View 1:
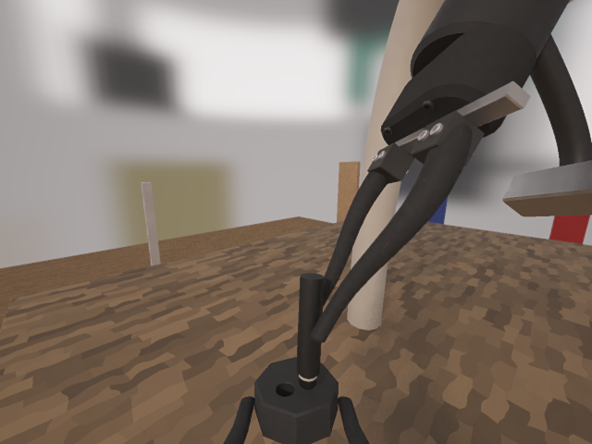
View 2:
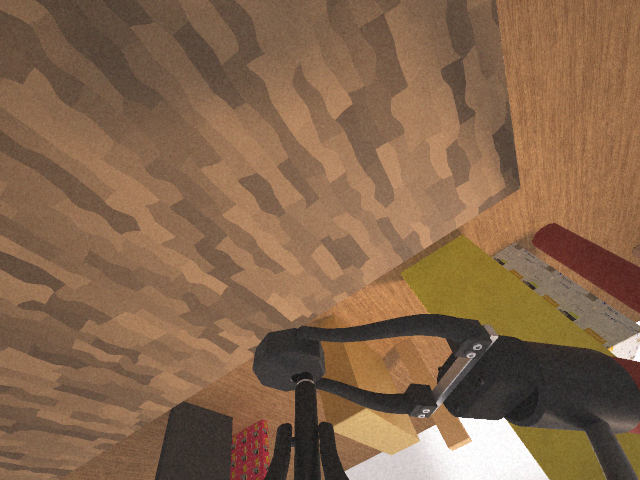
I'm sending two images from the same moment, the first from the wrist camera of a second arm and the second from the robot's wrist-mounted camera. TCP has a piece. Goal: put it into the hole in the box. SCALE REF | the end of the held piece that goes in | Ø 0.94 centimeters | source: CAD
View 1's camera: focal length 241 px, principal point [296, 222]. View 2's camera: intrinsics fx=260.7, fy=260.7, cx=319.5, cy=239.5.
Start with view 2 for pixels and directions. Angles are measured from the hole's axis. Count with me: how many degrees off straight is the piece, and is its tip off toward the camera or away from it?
2.1 degrees, away from the camera.
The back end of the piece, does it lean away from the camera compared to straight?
No
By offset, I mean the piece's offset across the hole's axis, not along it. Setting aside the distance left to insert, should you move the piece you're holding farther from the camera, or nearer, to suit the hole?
Farther
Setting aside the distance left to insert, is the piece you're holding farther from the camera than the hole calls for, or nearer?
Nearer
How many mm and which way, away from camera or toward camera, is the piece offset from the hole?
11.0 mm toward the camera.
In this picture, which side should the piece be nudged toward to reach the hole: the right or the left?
It should be nudged toward the left.
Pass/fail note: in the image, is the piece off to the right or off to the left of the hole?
Off to the right
